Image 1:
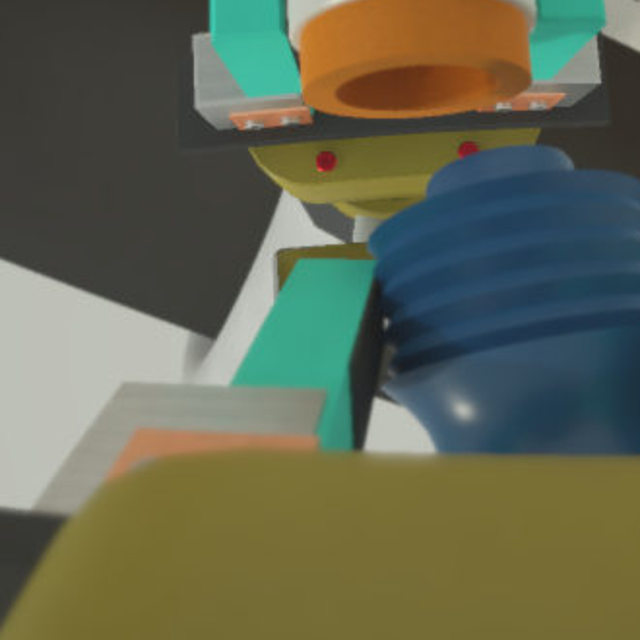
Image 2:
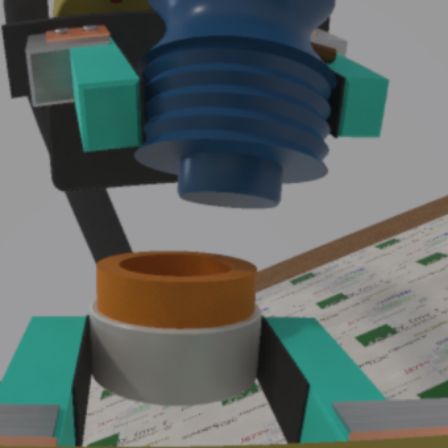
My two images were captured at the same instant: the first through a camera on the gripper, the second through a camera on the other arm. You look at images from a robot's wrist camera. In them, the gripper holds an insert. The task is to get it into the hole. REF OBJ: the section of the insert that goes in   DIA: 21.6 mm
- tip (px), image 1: (498, 174)
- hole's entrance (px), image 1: (417, 90)
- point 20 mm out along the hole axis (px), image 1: (426, 224)
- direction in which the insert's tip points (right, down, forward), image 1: [-0.18, -0.97, 0.14]
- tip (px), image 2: (228, 200)
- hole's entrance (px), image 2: (176, 264)
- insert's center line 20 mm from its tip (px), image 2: (234, 110)
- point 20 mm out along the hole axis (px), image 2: (178, 168)
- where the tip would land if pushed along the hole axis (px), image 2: (226, 263)
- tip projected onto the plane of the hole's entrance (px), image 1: (490, 85)

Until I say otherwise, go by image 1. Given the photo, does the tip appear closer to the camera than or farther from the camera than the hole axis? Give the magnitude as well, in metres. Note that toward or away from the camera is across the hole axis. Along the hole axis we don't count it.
0.0005 m farther

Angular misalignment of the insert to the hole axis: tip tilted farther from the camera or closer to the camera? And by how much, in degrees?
11 degrees farther

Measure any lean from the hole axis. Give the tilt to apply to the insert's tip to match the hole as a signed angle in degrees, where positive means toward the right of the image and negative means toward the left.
+6°

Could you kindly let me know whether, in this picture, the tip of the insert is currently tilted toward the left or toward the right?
The tip is tilted toward the left.

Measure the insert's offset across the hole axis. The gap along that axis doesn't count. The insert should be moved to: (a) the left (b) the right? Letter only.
a

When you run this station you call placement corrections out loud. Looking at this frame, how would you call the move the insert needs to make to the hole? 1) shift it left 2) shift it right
1

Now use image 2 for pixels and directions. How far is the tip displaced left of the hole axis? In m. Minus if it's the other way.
-0.0105

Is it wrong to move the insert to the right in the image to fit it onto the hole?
Yes
